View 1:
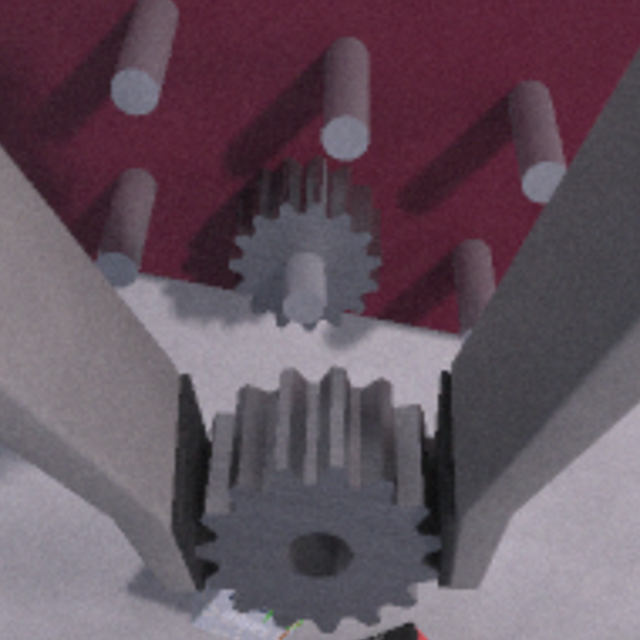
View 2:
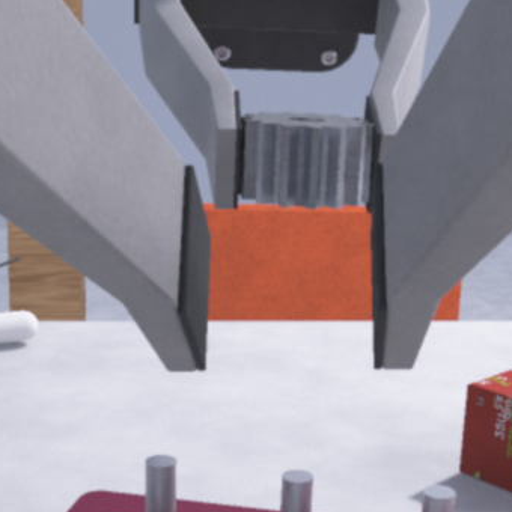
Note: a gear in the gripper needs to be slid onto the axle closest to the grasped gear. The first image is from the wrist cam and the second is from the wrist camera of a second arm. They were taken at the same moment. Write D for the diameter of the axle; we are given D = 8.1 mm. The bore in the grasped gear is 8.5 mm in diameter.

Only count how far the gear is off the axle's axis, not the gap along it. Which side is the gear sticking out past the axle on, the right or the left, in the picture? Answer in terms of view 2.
left

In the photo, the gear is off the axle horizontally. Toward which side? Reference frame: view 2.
The left side

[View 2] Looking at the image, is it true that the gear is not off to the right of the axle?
Yes

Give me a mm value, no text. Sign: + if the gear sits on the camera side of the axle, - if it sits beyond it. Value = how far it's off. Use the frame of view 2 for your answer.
5.8

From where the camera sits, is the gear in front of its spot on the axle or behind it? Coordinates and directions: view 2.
in front
